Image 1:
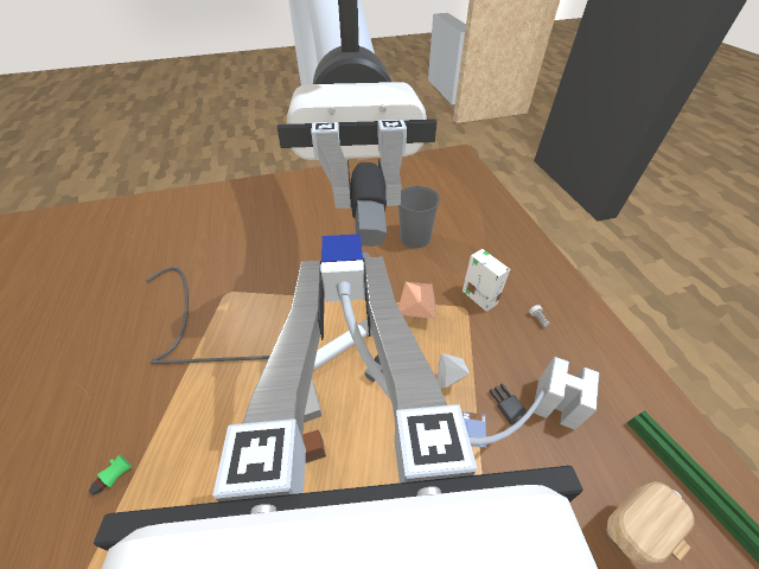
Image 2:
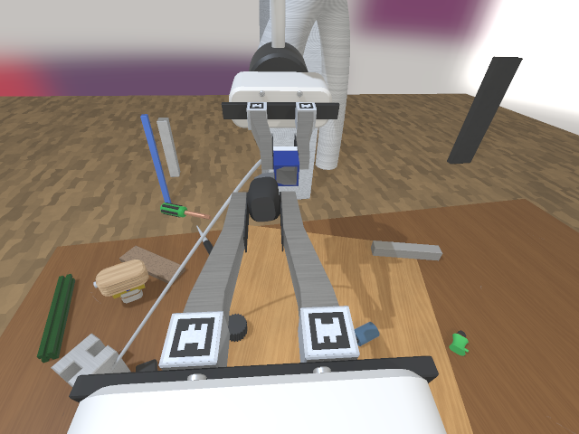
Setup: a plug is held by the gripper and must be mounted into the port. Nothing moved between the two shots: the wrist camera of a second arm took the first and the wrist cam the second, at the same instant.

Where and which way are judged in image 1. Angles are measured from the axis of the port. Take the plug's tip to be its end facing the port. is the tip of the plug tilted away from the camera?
yes

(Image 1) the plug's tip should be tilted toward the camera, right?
yes

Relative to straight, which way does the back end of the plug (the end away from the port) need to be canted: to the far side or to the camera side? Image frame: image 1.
Far side

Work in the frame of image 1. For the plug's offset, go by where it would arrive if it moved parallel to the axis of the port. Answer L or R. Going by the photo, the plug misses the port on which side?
R

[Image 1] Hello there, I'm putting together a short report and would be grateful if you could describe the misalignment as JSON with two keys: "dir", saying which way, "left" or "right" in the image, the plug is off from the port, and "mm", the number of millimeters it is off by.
{"dir": "right", "mm": 13.6}

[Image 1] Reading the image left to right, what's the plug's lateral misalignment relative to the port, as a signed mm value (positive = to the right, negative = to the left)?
+13.6 mm
